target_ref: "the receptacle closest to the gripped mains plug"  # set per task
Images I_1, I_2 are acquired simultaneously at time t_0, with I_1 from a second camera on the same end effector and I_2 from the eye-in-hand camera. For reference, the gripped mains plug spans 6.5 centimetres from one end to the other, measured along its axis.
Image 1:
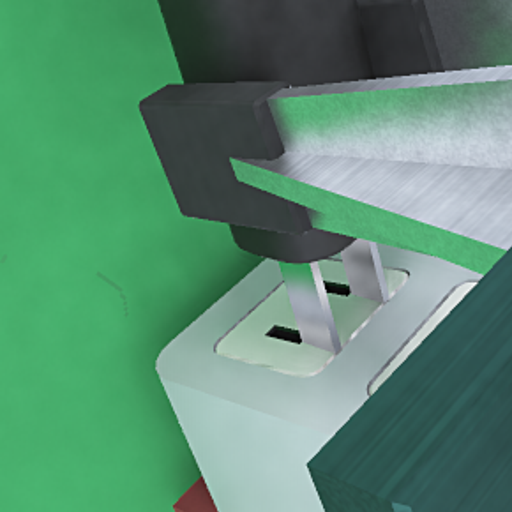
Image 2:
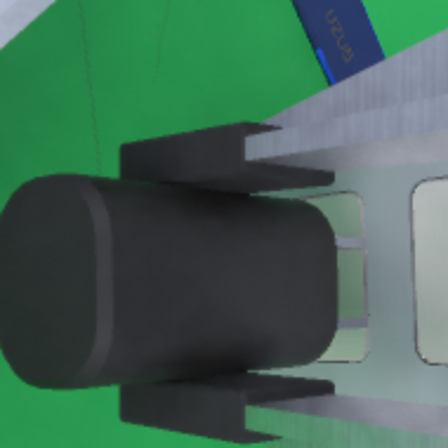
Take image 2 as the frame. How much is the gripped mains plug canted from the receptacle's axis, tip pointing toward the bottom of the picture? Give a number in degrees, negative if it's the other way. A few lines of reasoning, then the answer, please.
Tip at [350, 284]
50 mm back along its center line: [134, 282]
If it were straight, that would be at [110, 284]
The difference has a component of 1.8 px toward the top of the picture
At about 7.92 px/mm, that's 1.8 / 7.92 = 0.2 mm
Its tail end leans asin(0.2 / 50) = 0° that way
Final answer: 0
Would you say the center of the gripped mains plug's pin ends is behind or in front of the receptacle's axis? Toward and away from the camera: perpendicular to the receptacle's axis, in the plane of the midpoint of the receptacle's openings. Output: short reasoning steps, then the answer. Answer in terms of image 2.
Image 2: tip at [350, 284], receptacle at [310, 279]
Image 1: tip at [347, 321], receptacle at [311, 310]
Let g be the gap along the axis, d the offset away from image 2's camera, and s the offset downward in image 2
s ≈ 0.8 mm
In image 2 it looks -6.3 mm out along the axis: 0.63 g + 0.78 d = -6.3
In image 1 it looks -3.3 mm out along the axis: 0.86 g + 0.41 d - 0.31 s = -3.3
Solving: g = 0.5 mm, d = -8.5 mm
Final answer: in front
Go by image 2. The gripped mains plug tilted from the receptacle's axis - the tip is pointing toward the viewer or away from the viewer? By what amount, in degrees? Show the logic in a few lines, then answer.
Tip at [350, 284]
50 mm back along its center line: [134, 282]
If it were straight, that would be at [110, 284]
The difference has a component of 23.1 px toward the viewer
At about 5.04 px/mm, that's 23.1 / 5.04 = 4.6 mm
Its tail end leans asin(4.6 / 50) = 5° that way, so its tip points away from the viewer
Final answer: 5° away
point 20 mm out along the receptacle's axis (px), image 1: [271, 202]
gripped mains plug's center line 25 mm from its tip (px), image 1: [308, 179]
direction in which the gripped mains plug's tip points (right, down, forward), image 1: [0.28, 0.90, 0.35]
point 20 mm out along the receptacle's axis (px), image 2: [228, 278]
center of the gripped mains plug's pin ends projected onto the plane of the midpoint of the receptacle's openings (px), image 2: [351, 284]
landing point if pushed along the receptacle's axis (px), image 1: [348, 323]
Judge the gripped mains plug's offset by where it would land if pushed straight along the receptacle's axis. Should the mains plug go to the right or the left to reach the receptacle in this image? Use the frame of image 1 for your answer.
The left
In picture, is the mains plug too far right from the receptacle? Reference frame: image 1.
Yes
